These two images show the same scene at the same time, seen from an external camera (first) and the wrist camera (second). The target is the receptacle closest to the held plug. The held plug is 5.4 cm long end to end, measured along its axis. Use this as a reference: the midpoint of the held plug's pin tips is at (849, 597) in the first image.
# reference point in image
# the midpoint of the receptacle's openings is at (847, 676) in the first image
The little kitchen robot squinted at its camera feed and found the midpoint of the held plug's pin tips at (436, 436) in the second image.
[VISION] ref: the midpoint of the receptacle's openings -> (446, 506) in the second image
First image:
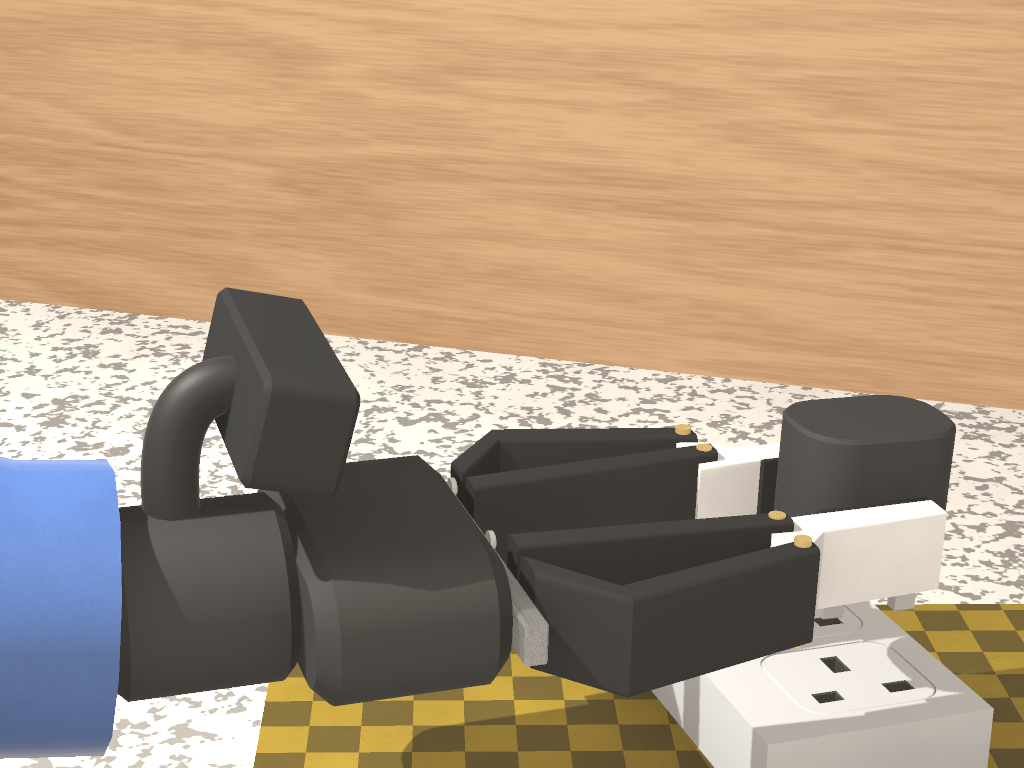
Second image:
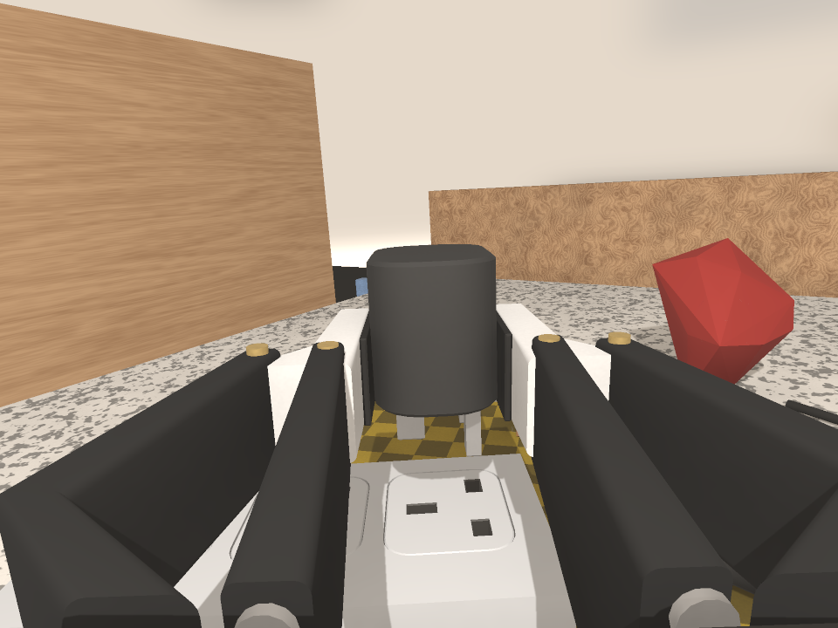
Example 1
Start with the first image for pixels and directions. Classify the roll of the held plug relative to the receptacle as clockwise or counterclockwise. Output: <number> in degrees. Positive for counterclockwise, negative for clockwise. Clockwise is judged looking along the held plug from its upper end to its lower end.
0
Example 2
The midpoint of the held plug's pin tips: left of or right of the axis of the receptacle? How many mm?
left, 1.3 mm
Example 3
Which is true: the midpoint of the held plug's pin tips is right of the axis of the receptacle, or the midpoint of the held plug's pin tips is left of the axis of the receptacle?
left
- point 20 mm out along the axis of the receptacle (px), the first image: (852, 612)
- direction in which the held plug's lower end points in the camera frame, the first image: [-0.04, 0.94, 0.33]
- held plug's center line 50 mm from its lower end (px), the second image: (430, 267)
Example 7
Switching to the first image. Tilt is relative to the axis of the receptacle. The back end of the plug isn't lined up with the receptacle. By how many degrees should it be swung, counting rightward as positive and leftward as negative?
-2°
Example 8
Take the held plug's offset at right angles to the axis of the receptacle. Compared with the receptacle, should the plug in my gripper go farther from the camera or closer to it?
It should go closer to the camera.
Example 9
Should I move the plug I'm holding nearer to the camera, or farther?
I should move it nearer.
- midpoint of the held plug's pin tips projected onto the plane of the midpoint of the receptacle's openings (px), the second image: (440, 508)
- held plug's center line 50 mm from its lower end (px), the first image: (867, 431)
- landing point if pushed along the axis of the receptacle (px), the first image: (842, 673)
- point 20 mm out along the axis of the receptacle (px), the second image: (442, 447)
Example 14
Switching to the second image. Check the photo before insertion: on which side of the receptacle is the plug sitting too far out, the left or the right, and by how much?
The left, 1.7 mm
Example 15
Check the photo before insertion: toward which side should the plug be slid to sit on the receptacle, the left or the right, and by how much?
The right, 1.7 mm
